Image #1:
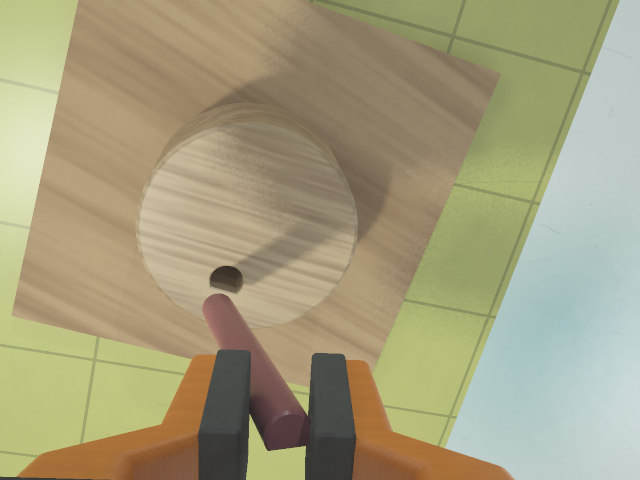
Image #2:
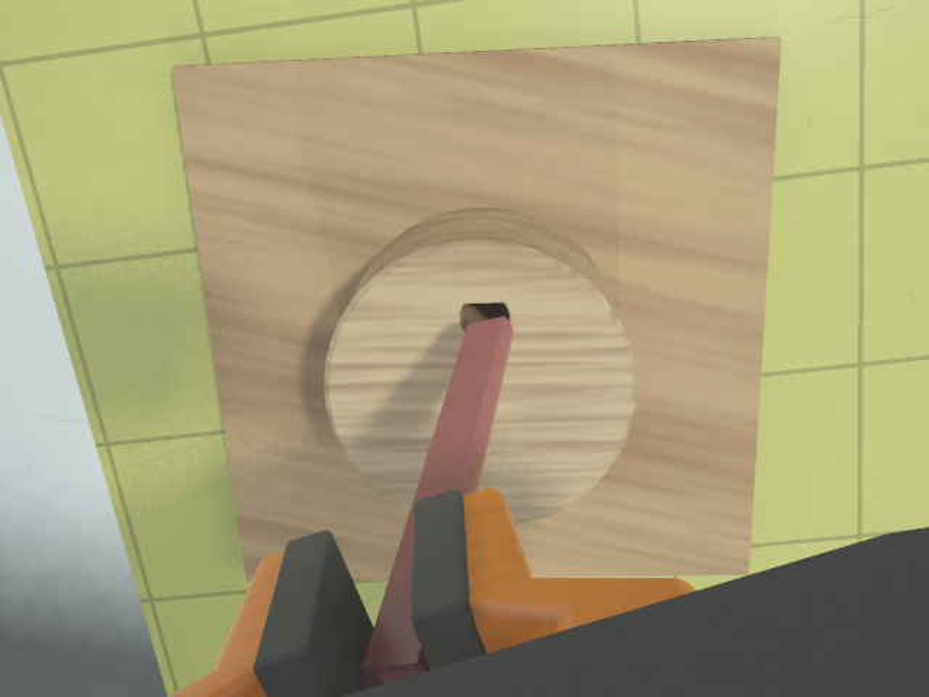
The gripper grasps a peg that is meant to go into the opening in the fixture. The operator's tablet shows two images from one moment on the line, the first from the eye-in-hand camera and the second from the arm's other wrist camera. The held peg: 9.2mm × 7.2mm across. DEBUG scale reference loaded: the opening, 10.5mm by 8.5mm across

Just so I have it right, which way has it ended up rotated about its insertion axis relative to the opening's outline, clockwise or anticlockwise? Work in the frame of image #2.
Anticlockwise

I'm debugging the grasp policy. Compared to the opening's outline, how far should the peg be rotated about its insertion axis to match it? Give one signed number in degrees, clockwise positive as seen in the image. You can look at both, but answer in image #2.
16°

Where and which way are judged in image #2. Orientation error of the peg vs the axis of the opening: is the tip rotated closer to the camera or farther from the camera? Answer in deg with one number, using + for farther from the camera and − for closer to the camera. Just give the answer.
-15

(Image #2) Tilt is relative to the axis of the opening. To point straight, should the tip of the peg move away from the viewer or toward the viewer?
away

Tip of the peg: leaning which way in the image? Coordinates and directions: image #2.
Right

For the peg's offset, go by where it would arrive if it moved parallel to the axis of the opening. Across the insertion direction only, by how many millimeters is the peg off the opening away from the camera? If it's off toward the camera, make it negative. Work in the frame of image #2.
-2 mm
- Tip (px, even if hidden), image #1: (217, 308)
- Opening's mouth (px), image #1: (226, 281)
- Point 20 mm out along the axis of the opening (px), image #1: (224, 311)
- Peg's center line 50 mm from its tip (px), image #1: (252, 369)
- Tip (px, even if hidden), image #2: (490, 330)
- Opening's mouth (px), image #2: (484, 318)
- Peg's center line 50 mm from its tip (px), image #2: (443, 506)
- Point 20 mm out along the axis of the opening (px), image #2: (482, 350)
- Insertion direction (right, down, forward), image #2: [0.04, -0.33, 0.94]
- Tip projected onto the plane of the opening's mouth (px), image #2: (491, 308)
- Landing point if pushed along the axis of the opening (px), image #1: (219, 286)

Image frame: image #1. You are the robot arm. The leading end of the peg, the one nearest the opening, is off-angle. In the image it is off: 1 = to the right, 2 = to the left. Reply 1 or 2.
2

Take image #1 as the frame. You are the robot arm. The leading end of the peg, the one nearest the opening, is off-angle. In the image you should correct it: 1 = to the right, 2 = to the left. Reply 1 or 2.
1

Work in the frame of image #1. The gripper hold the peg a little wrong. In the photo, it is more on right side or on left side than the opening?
Left side

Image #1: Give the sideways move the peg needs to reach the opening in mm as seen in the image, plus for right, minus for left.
+2 mm
